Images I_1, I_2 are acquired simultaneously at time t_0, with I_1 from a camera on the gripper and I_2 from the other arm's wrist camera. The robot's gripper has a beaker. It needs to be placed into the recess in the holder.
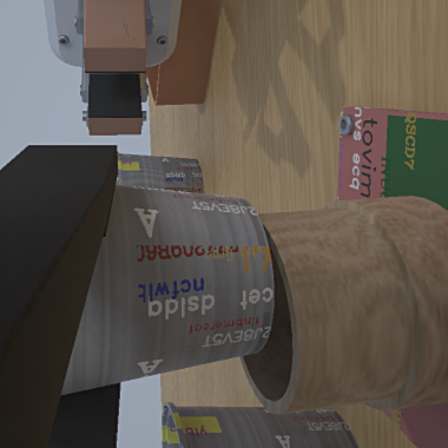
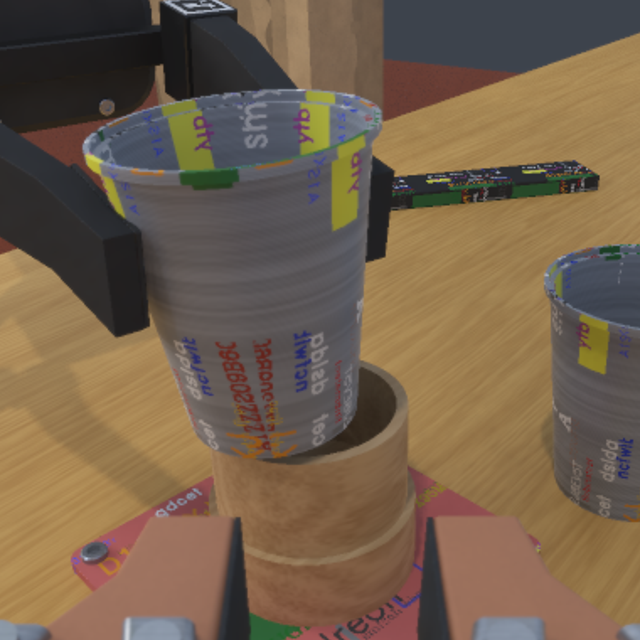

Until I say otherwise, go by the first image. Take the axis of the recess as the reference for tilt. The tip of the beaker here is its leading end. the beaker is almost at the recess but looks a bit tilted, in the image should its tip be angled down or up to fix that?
its tip should be angled up.

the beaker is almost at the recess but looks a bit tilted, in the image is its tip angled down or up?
its tip is angled down.

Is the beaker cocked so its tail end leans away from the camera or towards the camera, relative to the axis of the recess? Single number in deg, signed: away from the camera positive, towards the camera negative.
-2

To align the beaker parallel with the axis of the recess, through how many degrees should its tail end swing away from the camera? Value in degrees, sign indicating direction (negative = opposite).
+2

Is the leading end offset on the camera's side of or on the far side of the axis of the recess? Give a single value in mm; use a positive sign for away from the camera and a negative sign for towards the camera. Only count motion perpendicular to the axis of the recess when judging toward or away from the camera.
-3.9

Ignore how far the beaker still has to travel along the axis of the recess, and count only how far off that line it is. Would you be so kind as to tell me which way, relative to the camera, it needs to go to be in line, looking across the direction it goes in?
Away from the camera

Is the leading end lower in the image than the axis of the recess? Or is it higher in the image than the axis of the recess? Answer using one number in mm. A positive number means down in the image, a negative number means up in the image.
-8.5

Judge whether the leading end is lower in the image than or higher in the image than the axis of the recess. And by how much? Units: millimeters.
higher, 8.5 mm

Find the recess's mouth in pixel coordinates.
x=255, y=308

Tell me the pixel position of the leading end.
x=242, y=272

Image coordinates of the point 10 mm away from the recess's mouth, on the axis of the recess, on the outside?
x=215, y=312

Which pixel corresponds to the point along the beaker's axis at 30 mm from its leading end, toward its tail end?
x=117, y=278

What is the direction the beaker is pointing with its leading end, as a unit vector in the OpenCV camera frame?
[0.98, 0.00, 0.18]

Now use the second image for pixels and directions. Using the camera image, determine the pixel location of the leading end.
x=274, y=407

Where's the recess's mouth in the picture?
x=306, y=403

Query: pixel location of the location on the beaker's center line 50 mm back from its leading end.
x=241, y=181

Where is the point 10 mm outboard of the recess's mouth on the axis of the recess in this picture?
x=304, y=364

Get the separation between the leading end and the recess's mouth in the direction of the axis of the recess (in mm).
3.4 mm

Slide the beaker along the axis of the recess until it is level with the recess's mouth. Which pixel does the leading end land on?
x=275, y=420

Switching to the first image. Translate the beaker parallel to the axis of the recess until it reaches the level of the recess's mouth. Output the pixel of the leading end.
x=255, y=271
